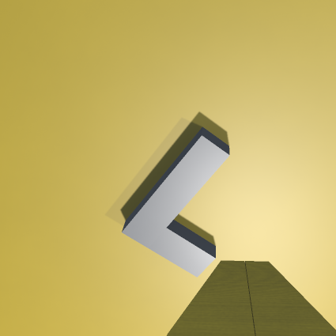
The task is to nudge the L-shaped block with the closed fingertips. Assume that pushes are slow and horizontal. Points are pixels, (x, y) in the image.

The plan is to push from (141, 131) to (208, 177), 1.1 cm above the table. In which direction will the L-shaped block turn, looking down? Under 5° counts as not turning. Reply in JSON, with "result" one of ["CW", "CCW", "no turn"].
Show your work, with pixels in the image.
In the image, it goes mostly right.
The center of mass is at (177, 209).
The push's line passes above the center of mass.
Pushing right, above the center of mass, turns it clockwise.
Answer: {"result": "CW"}
